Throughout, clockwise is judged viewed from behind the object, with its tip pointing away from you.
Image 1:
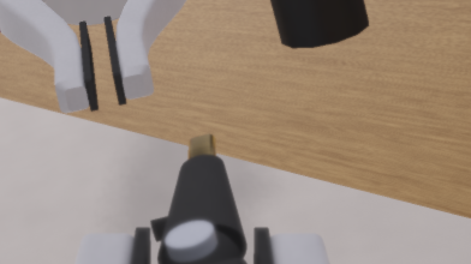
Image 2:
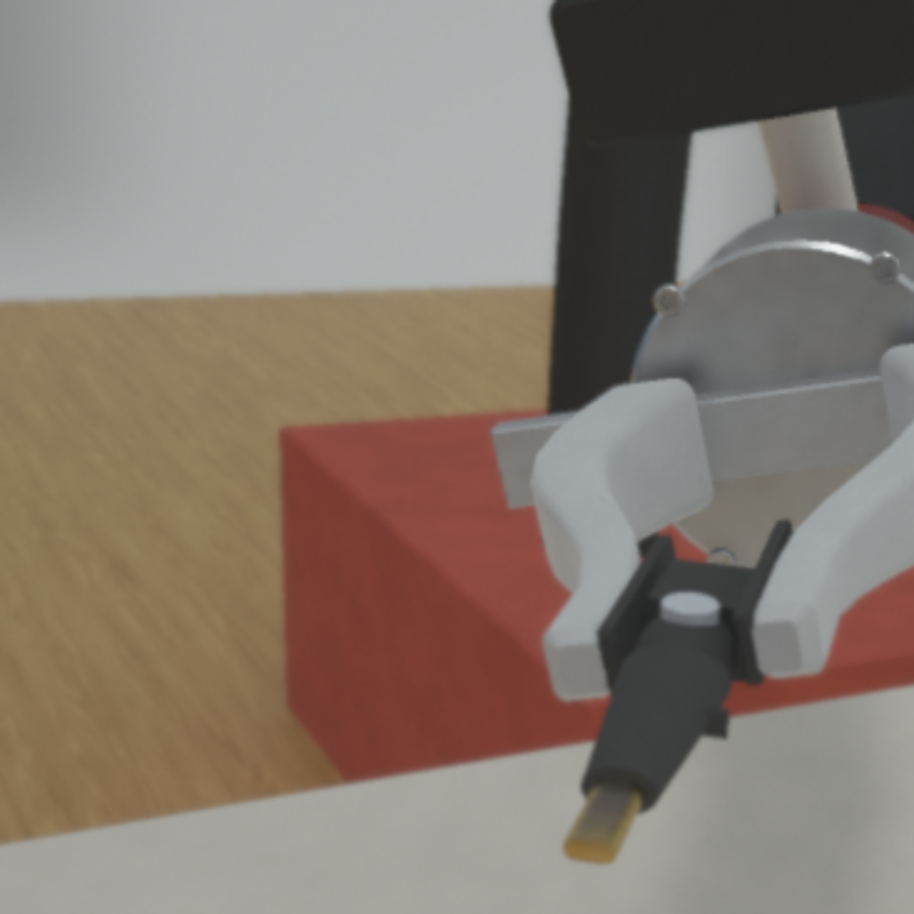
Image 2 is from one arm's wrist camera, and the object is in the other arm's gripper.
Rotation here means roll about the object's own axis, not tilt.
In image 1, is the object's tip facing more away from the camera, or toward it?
away
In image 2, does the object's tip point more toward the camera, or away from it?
toward
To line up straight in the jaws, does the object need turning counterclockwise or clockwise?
clockwise
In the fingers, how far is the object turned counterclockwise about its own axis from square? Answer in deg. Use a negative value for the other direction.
15
